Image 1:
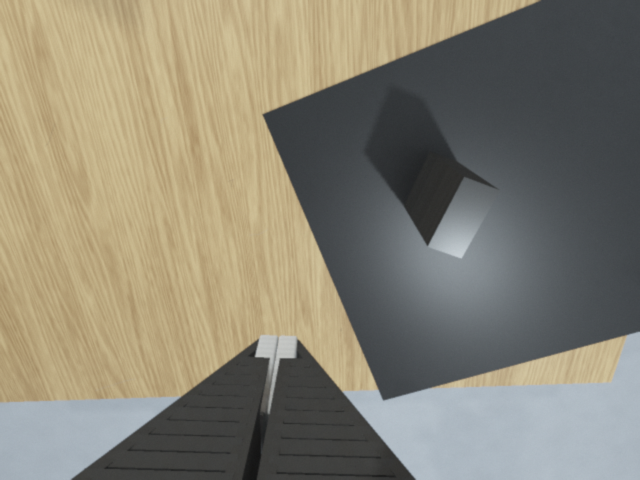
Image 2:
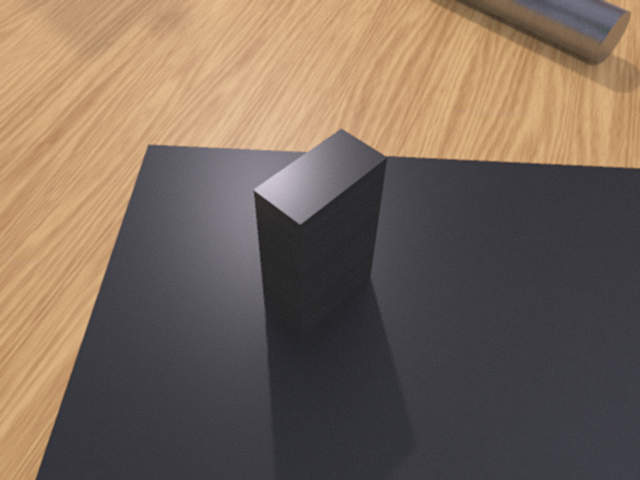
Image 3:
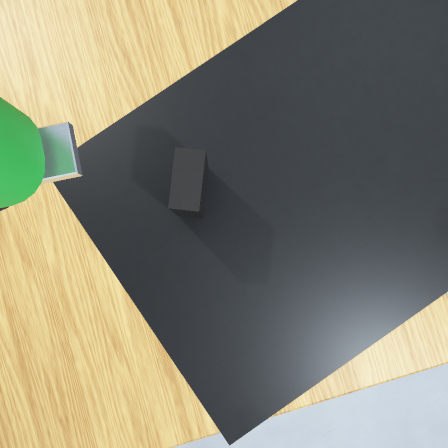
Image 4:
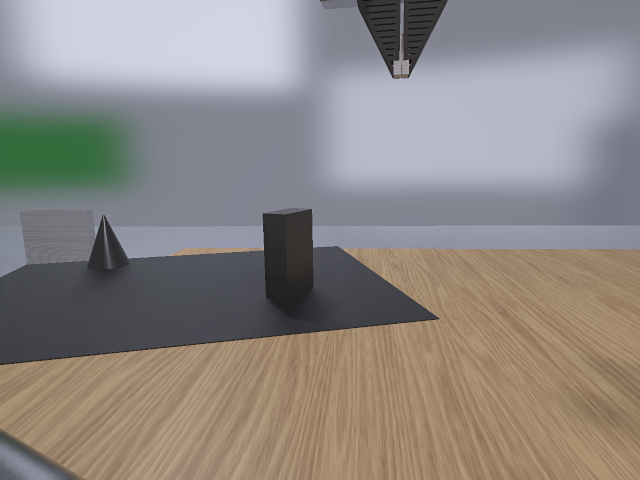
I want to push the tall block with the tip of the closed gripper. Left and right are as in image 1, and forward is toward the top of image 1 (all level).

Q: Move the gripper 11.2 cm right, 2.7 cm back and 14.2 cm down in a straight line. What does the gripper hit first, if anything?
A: The tall block
